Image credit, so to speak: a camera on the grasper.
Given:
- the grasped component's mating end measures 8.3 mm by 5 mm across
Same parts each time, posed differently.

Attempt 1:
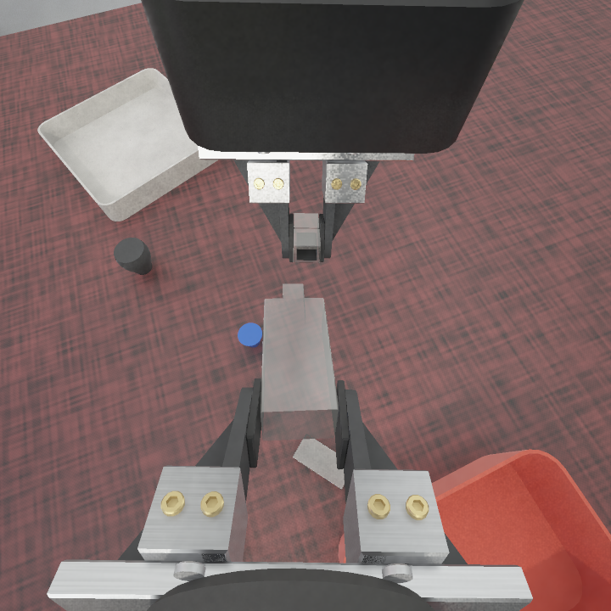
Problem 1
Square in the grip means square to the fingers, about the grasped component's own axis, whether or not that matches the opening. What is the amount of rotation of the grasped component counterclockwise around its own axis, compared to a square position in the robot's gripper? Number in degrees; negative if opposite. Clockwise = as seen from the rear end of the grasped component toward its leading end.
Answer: -0.2

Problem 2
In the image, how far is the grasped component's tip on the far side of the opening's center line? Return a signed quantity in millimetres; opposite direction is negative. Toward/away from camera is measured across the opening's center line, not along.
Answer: +0.2

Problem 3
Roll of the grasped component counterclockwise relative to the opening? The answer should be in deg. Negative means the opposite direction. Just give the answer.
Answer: 0.0

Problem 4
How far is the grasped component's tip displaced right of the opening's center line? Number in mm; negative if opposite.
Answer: -6.2
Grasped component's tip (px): (292, 288)

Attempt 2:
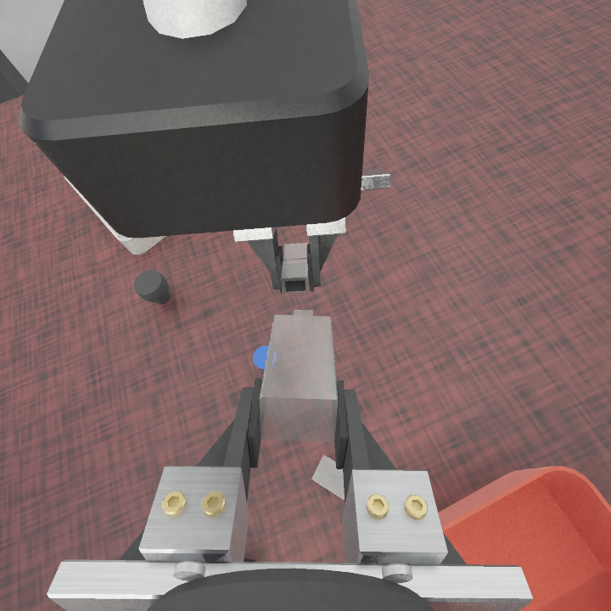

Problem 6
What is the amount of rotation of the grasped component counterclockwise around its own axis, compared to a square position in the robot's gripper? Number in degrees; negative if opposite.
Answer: -0.1

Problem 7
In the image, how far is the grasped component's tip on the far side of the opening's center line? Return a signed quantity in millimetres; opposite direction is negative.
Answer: +0.5

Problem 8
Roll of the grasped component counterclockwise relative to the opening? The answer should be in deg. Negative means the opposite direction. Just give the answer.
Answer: -5.9

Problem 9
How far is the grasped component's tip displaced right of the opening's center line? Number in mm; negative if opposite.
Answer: +4.0
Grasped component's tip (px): (303, 314)

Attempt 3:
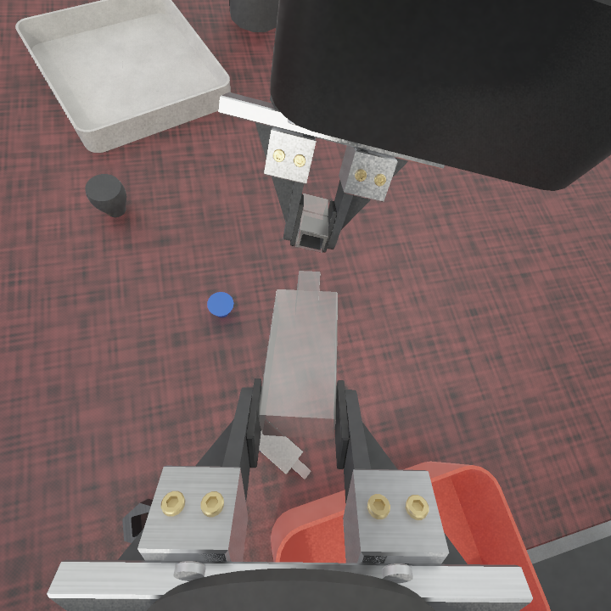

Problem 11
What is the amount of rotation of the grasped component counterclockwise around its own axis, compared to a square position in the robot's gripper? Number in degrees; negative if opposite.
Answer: +1.9

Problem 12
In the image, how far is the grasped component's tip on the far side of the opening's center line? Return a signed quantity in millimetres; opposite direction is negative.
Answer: +1.7

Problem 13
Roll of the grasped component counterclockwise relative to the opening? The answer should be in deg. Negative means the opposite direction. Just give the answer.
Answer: +13.9

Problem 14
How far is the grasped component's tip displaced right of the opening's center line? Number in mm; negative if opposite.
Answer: -0.1
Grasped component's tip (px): (309, 275)

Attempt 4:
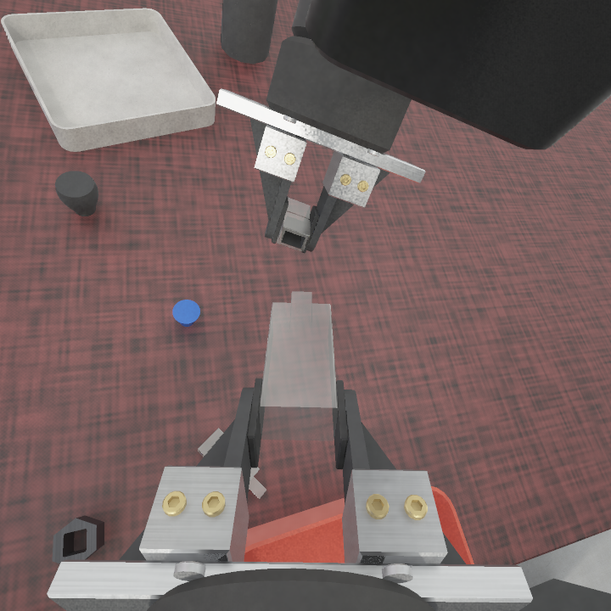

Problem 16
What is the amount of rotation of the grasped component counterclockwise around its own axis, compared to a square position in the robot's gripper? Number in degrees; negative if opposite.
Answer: 0.0

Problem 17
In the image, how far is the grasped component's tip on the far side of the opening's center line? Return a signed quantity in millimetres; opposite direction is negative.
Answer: +13.0

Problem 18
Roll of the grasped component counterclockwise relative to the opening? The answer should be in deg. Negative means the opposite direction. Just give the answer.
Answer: +19.5

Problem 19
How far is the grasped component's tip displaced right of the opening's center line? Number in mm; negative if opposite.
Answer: +4.8
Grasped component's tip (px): (301, 296)

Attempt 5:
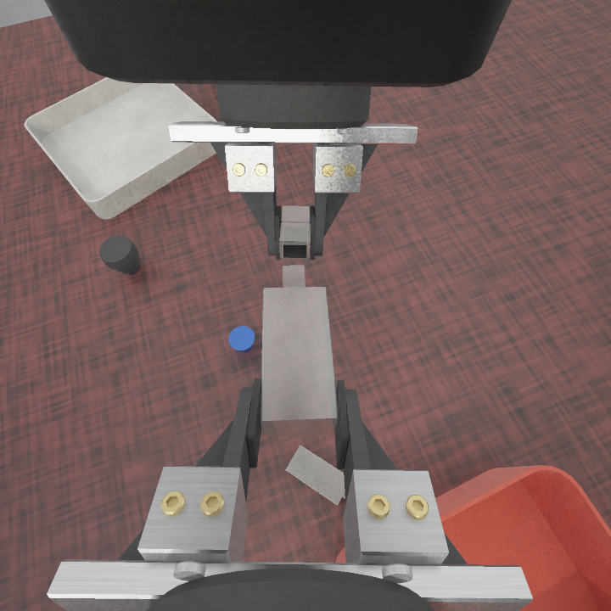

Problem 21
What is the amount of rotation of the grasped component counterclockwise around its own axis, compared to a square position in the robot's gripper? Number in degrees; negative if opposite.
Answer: -0.7

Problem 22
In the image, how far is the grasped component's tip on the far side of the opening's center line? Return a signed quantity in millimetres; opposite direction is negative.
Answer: +1.4

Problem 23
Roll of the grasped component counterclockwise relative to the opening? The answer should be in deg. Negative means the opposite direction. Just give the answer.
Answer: 0.0

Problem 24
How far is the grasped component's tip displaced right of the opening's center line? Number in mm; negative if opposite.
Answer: -0.5
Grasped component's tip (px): (293, 269)

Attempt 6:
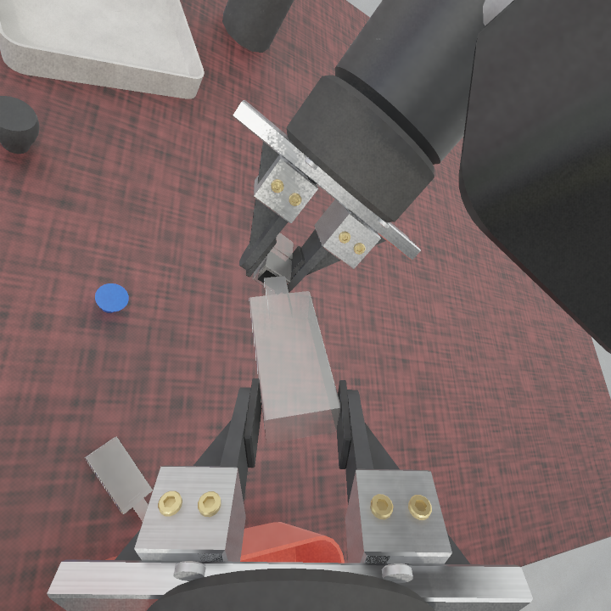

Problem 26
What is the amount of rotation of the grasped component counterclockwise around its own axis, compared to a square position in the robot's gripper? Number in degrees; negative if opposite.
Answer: -1.0

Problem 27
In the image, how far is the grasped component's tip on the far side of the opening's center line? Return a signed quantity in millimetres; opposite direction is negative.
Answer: -1.4

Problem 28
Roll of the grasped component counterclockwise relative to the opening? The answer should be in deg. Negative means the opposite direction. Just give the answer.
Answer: +38.3

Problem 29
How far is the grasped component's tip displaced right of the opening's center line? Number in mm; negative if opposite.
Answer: +1.3
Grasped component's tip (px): (274, 281)

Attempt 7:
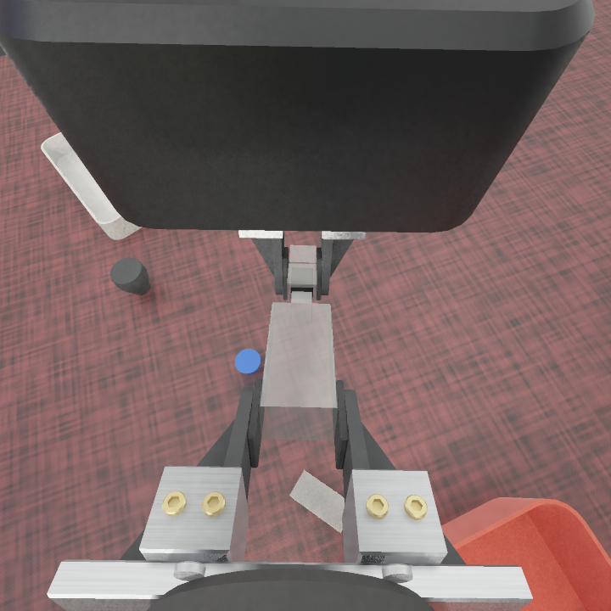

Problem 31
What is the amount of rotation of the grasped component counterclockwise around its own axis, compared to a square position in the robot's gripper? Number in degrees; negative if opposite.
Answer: 0.0

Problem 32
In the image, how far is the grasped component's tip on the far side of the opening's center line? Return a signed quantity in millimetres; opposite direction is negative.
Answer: 0.0

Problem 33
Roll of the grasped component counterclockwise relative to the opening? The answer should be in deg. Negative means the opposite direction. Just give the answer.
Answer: 0.0

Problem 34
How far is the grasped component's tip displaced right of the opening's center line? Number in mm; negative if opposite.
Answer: 0.0
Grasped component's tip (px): (301, 296)

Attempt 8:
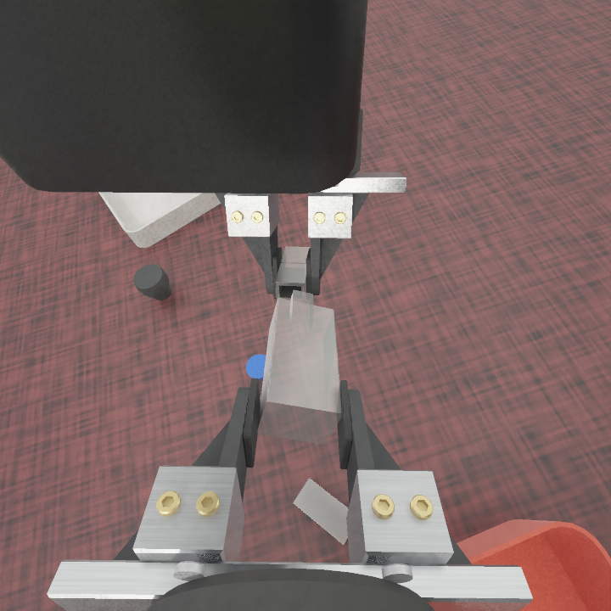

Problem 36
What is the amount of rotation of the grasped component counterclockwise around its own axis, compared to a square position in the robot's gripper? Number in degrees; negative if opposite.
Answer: -13.1

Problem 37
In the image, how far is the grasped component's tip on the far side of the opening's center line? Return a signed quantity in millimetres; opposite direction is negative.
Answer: -1.5

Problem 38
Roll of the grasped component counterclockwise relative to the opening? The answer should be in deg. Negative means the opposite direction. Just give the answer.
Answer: -15.2

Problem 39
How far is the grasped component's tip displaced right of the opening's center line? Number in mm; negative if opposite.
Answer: +5.1
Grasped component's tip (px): (301, 296)
